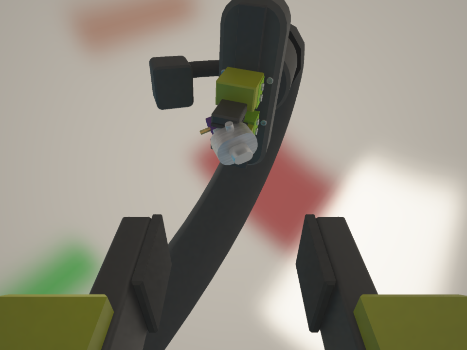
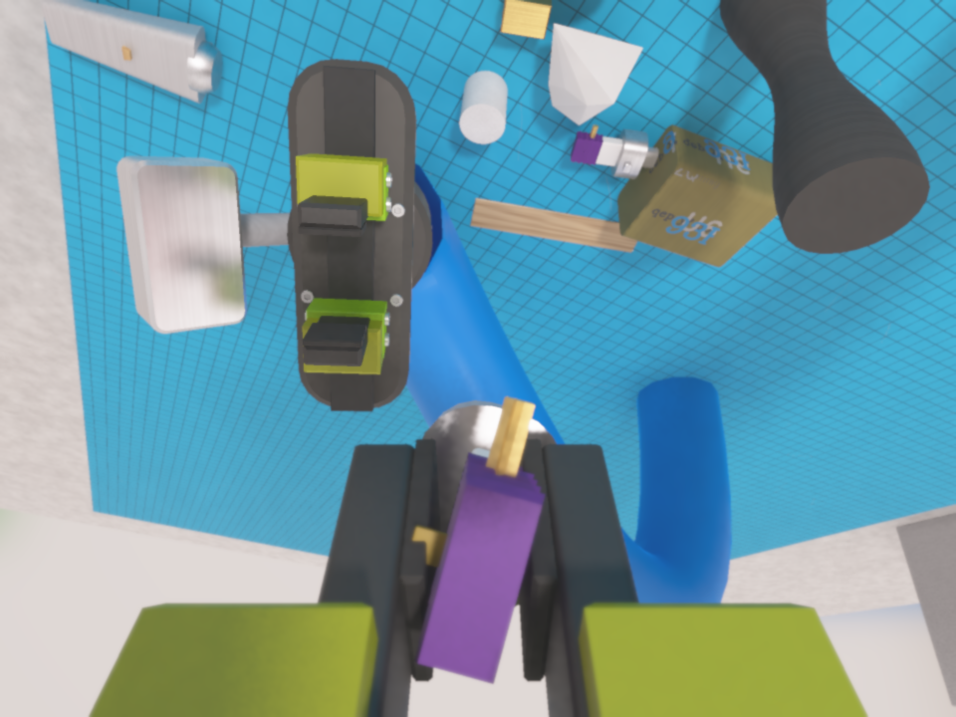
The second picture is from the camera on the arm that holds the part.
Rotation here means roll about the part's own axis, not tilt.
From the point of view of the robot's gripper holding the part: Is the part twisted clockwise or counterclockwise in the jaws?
Clockwise
